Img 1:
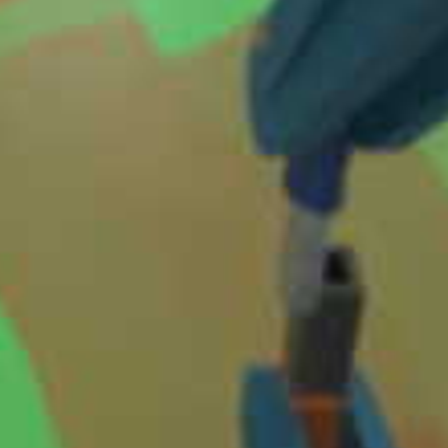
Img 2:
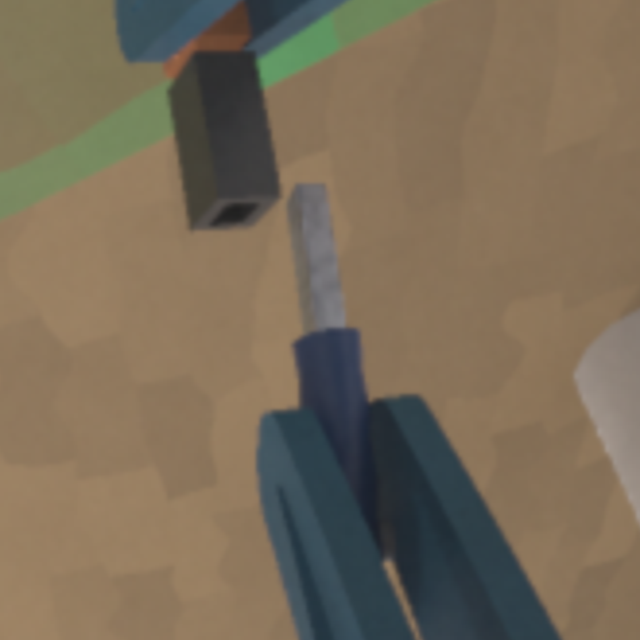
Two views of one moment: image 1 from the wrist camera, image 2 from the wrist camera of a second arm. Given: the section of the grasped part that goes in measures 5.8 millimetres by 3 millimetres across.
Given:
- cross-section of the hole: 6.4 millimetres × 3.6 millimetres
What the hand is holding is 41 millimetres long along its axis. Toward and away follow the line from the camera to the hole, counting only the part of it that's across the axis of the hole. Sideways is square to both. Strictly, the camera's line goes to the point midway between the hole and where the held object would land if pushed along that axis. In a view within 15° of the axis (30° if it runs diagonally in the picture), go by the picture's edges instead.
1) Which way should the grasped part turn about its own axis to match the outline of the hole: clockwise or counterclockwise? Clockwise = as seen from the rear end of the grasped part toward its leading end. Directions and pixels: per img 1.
Clockwise
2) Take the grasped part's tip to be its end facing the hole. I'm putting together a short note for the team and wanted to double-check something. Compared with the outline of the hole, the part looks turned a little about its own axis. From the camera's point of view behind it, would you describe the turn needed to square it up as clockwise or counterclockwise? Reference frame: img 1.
Clockwise
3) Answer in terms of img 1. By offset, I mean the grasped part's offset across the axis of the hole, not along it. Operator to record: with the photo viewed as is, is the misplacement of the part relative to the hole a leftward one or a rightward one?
Leftward
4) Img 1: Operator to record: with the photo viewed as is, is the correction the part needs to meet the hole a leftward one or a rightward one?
Rightward
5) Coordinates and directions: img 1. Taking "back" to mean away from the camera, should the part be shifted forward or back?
back
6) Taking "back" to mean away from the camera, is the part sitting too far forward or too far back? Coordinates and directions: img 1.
too far forward
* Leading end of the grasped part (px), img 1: (294, 297)
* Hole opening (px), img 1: (331, 267)
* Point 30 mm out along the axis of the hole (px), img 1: (366, 15)
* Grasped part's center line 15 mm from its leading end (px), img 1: (314, 176)
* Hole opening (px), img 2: (234, 214)
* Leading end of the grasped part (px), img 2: (305, 192)
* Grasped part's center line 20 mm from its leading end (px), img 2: (334, 415)
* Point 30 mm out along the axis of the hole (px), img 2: (276, 542)
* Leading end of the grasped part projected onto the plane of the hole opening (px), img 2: (305, 190)
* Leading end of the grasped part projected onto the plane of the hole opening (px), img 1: (293, 299)
